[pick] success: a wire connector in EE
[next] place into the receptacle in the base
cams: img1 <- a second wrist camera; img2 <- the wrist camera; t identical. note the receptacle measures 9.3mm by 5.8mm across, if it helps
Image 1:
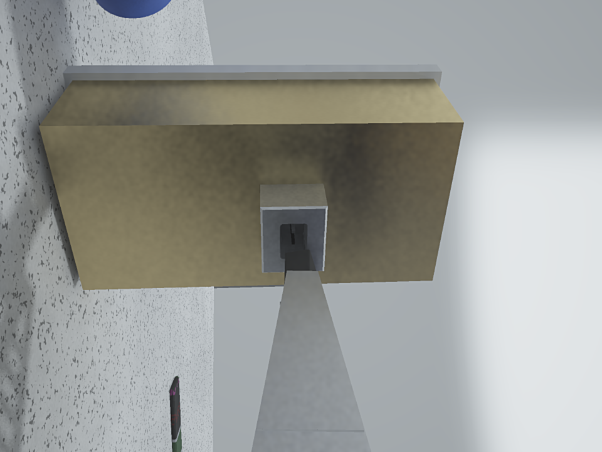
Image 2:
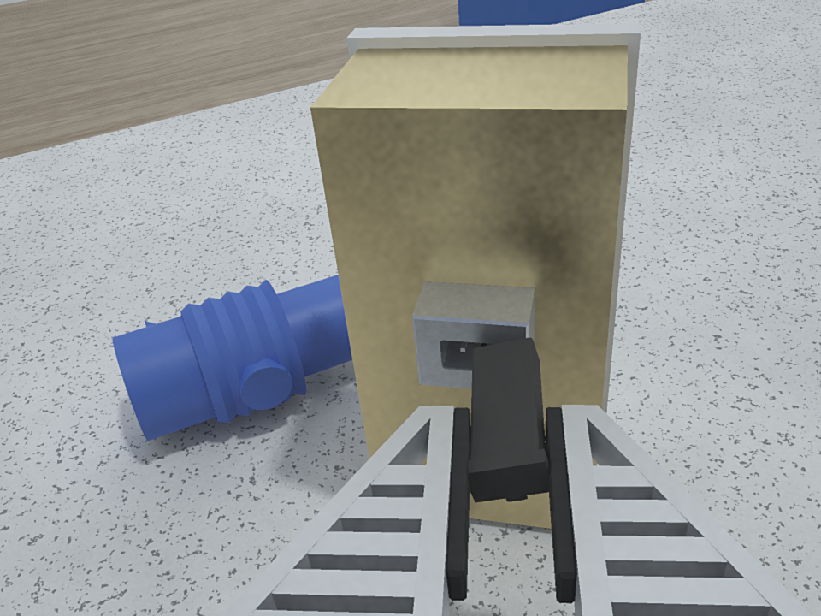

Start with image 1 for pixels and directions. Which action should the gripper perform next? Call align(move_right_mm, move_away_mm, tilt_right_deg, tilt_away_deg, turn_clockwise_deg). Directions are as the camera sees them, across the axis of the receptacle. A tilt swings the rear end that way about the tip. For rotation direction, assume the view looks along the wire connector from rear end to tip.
align(-1.2, -5.7, 4, -8, 14)

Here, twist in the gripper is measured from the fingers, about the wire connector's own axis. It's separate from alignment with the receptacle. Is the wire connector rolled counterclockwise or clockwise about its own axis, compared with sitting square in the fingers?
counterclockwise

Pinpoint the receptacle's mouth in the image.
(293, 241)

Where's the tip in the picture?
(301, 264)

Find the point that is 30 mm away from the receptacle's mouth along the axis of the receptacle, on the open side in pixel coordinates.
(302, 346)

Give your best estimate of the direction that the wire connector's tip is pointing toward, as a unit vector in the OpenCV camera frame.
[0.00, -0.68, 0.73]

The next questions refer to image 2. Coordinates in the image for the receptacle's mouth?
(470, 356)

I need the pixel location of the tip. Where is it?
(506, 354)

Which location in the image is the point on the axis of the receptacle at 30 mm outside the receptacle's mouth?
(431, 514)

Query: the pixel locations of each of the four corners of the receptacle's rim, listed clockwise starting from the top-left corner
(439, 339), (501, 344), (501, 373), (441, 368)

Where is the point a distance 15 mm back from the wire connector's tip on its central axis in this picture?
(507, 431)

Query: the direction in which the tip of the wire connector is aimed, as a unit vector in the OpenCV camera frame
[0.08, -0.64, 0.76]

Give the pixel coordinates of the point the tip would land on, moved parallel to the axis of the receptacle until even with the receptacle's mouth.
(507, 350)

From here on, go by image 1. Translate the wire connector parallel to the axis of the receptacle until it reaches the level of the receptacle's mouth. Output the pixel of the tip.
(301, 261)

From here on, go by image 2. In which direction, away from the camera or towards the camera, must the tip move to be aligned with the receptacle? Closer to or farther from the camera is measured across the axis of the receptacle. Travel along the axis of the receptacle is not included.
away

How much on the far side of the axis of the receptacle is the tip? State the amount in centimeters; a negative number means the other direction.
-0.28

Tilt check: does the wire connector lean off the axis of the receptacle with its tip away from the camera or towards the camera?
towards
